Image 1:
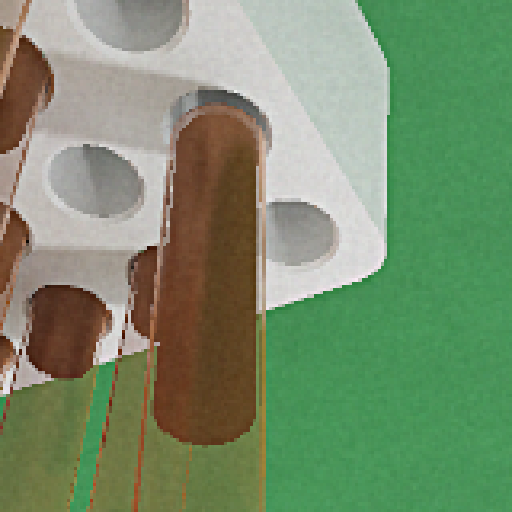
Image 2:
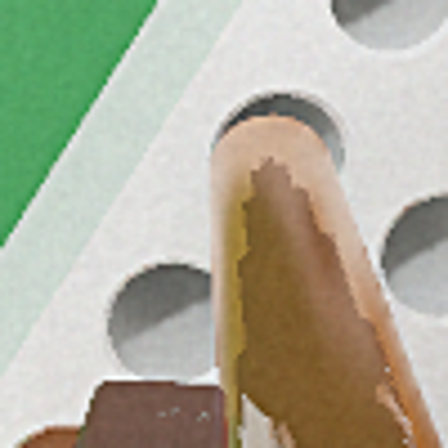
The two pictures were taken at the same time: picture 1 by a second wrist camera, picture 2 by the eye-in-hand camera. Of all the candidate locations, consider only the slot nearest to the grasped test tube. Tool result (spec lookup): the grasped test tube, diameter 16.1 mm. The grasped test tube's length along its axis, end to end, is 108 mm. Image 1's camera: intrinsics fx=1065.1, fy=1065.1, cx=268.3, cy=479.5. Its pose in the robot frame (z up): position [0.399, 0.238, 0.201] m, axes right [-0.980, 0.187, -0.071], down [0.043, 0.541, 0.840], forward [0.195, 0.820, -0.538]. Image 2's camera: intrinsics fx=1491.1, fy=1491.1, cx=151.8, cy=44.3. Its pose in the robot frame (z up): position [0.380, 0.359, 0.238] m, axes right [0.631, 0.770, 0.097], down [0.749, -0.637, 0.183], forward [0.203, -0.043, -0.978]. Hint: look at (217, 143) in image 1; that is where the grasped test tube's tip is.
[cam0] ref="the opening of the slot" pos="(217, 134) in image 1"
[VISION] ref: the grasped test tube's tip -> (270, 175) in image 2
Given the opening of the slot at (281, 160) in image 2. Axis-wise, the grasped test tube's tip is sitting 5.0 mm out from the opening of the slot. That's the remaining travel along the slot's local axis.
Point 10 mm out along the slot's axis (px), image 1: (211, 174)
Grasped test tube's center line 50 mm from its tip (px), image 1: (206, 356)
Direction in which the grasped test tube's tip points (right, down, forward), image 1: [0.00, -0.78, 0.62]
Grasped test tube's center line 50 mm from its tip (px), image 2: (299, 312)
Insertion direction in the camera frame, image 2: [-0.10, -0.18, 0.98]
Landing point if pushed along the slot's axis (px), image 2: (263, 165)
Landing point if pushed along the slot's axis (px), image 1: (220, 123)
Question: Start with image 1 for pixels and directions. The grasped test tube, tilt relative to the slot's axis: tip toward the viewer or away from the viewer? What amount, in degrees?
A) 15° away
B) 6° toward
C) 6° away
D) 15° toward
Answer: C
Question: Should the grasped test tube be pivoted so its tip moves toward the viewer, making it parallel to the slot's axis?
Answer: Yes
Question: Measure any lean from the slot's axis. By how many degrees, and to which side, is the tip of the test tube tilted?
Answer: 3° to the left
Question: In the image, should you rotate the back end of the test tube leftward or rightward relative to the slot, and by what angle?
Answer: Leftward, 3°
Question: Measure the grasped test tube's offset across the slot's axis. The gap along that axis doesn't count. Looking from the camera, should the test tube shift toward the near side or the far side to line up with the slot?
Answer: Far side
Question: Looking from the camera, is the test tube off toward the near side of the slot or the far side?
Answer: Near side
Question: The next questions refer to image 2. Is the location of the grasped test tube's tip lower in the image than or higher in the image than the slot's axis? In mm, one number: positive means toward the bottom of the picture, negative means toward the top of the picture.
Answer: 1
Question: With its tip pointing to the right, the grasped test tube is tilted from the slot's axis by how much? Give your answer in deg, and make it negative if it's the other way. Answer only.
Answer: 7
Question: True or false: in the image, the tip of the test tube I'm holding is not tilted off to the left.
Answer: True
